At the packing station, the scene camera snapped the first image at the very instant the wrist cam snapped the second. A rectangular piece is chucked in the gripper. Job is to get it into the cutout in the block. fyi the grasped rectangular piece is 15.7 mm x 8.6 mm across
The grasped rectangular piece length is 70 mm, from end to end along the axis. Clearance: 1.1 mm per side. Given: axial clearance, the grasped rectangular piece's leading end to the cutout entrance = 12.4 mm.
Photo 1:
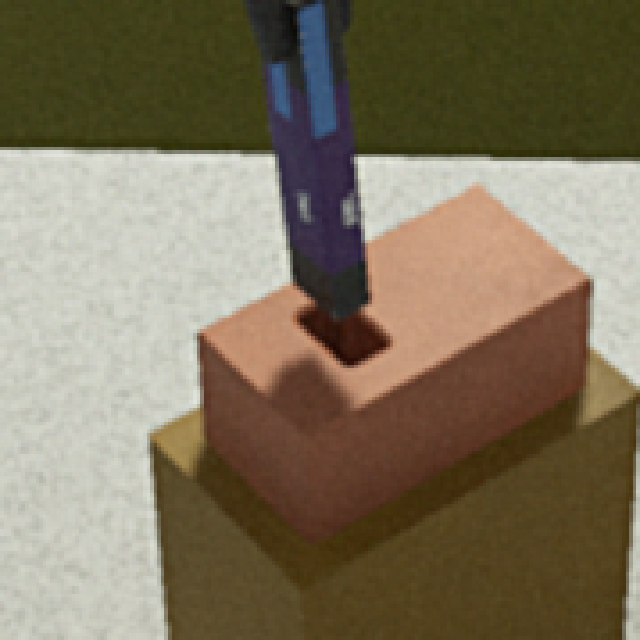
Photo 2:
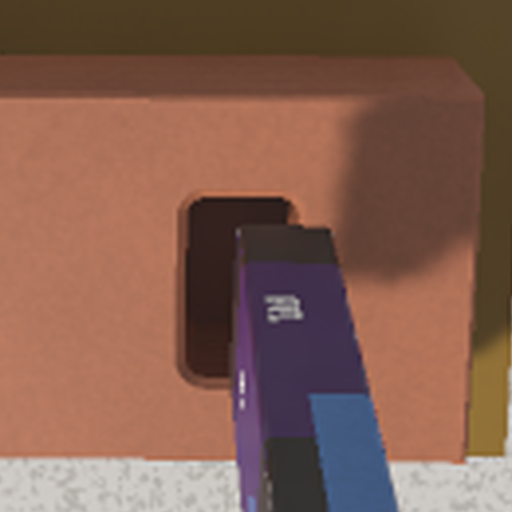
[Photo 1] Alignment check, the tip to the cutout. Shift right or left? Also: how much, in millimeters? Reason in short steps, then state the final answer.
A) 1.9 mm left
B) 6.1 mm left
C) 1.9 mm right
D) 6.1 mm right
Tip at (331, 293), cutout at (342, 329)
Gap along the axis ≈ 12.4 mm
Pushed straight in, it lands at (333, 340)
Its miss has a component of 9.9 px left
Scale that way ≈ 5.23 px/mm
Offset = 9.9 / 5.23 = 1.9 mm
Answer: C
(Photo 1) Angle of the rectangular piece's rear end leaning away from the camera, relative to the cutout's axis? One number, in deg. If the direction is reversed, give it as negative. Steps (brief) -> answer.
Tip at (331, 293)
50 mm back along its center line: (305, 78)
If it were straight, that would be at (325, 89)
The difference has a component of 12.4 px farther from the camera
At about 3.63 px/mm, that's 12.4 / 3.63 = 3.4 mm
Its rear end leans asin(3.4 / 50) = 4° that way, so its tip points closer to the camera
Answer: 4
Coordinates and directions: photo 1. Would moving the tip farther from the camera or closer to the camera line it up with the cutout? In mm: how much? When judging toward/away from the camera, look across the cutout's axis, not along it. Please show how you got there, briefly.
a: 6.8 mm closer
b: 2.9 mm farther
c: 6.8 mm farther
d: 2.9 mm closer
Photo 1: tip at (331, 293), cutout at (342, 329)
Photo 2: tip at (280, 306), cutout at (241, 290)
Let g be the gap along the axis, d the offset away from photo 1's camera, and s the offset to the right in photo 1
s ≈ -1.9 mm
In photo 1 it looks 6.8 mm out along the axis: 0.71 g + 0.7 d = 6.8
In photo 2 it looks 3.4 mm across the axis (right is positive): -0.67 d - 0.75 s = 3.4
Solving: g = 12.5 mm, d = -2.9 mm
Answer: b
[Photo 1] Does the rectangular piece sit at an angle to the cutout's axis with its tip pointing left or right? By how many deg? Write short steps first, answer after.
Tip at (331, 293)
50 mm back along its center line: (305, 78)
If it were straight, that would be at (325, 89)
The difference has a component of 19.9 px left
At about 5.67 px/mm, that's 19.9 / 5.67 = 3.5 mm
Its rear end leans asin(3.5 / 50) = 4° that way, so its tip points right
Answer: right, 4°
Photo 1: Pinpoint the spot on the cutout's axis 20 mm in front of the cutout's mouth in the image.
(340, 253)
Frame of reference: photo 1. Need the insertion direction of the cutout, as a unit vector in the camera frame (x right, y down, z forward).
[0.00, 0.73, 0.68]
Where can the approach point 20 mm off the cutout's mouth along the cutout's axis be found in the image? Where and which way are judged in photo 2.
(245, 340)
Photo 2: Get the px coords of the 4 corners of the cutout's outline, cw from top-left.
(186, 198), (299, 198), (294, 380), (184, 379)
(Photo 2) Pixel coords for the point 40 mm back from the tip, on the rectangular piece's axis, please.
(306, 476)
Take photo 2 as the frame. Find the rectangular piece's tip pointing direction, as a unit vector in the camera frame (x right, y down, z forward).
[0.02, -0.38, 0.92]
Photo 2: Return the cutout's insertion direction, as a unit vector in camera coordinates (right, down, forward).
[0.04, -0.29, 0.96]
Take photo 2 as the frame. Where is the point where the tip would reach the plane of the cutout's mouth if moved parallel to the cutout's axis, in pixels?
(275, 277)
